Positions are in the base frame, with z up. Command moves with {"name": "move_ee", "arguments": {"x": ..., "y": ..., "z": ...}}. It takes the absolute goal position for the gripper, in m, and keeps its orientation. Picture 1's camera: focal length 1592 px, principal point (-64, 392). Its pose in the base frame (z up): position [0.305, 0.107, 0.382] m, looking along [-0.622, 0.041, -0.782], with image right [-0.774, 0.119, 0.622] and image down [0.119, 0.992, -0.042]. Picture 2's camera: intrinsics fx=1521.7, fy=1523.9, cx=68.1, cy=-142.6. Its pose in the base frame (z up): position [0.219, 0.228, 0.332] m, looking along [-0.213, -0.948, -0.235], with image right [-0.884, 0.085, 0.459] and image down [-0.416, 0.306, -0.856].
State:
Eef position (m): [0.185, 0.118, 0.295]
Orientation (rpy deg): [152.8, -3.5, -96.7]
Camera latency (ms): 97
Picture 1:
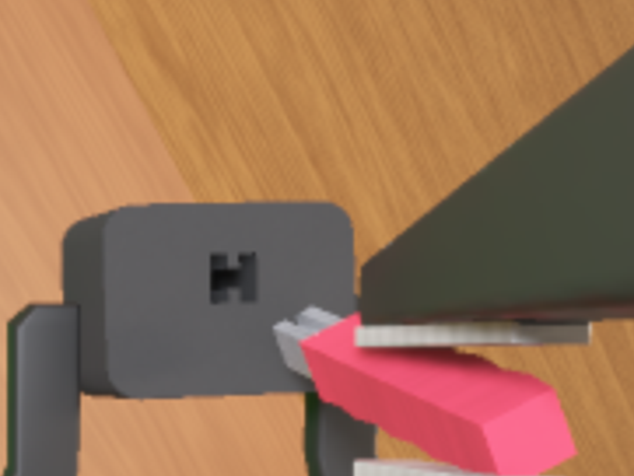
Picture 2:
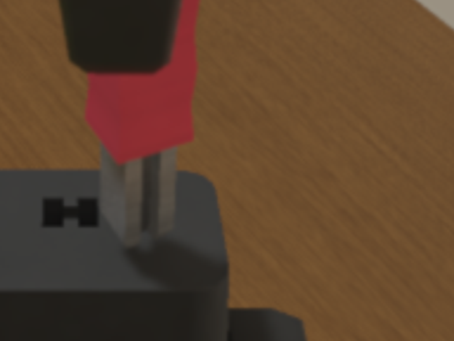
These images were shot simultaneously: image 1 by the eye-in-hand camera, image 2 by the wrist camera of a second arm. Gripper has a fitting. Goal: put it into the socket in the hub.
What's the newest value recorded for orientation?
[152.8, -3.5, -96.7]
